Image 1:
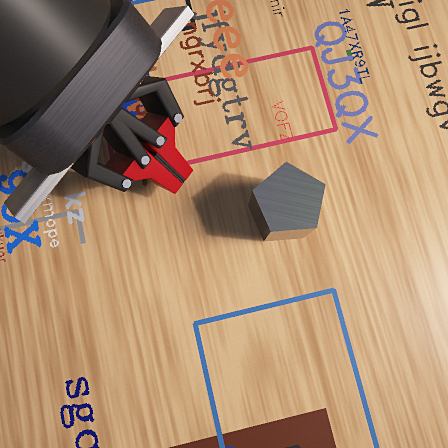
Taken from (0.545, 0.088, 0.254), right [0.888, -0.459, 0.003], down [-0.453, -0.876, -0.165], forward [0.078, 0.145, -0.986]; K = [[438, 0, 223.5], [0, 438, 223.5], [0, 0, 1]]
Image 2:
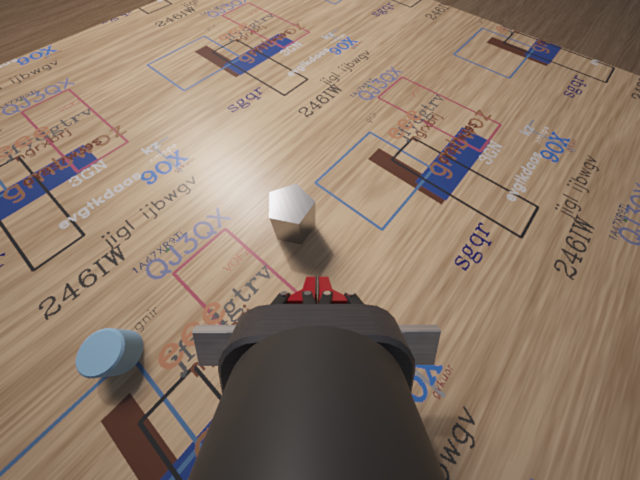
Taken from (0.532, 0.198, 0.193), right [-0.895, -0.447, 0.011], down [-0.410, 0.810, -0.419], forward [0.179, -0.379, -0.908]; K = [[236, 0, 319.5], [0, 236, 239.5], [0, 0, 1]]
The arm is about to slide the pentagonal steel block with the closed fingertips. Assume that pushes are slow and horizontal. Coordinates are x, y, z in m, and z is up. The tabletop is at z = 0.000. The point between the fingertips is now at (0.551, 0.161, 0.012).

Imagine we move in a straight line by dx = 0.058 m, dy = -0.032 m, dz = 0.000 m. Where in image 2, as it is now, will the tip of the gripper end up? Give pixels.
(274, 226)

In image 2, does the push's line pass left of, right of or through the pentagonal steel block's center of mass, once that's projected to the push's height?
Left of it

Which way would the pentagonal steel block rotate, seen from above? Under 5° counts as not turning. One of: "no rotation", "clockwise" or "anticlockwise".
clockwise

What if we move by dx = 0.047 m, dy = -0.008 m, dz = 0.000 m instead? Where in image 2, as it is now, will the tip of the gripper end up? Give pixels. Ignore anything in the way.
(270, 255)
